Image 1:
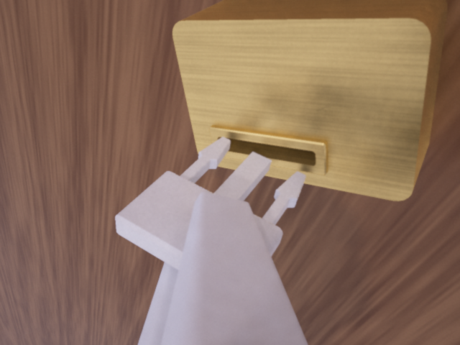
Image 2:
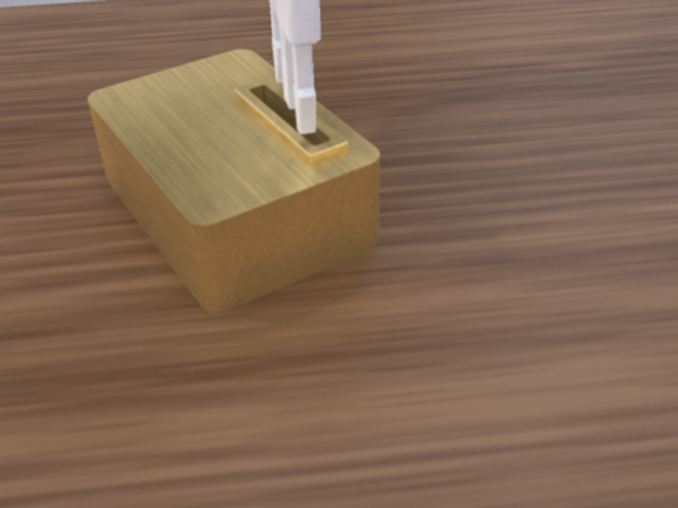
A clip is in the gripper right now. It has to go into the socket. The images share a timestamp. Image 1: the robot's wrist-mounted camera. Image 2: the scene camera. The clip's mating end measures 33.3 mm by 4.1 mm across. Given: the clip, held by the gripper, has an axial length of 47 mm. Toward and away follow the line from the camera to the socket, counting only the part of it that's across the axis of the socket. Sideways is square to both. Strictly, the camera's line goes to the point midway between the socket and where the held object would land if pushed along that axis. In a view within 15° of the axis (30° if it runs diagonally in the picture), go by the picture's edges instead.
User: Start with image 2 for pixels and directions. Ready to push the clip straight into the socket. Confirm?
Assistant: No. Roll the clip 18° counterclockwise, as seen from its back end. Move the clip 2.0 mm left and 1.1 mm to the near side. Then guide it straight in.
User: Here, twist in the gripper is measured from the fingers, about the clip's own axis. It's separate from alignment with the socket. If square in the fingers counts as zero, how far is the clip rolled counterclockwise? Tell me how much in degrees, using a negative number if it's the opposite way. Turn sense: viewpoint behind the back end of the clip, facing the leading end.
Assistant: +18
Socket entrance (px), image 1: (263, 150)
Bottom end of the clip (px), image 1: (261, 160)
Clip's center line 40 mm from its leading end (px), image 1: (189, 241)
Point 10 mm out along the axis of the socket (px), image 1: (249, 167)
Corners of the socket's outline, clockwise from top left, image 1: (216, 136), (315, 151), (316, 166), (219, 149)
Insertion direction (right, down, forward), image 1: [0.50, -0.53, 0.69]
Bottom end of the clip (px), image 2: (294, 103)
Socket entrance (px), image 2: (287, 113)
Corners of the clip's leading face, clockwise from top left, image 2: (275, 77), (290, 75), (316, 131), (299, 134)
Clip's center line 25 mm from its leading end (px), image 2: (289, 10)
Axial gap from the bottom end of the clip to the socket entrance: 2.2 mm
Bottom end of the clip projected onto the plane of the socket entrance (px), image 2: (295, 110)
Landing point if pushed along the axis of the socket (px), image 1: (264, 156)
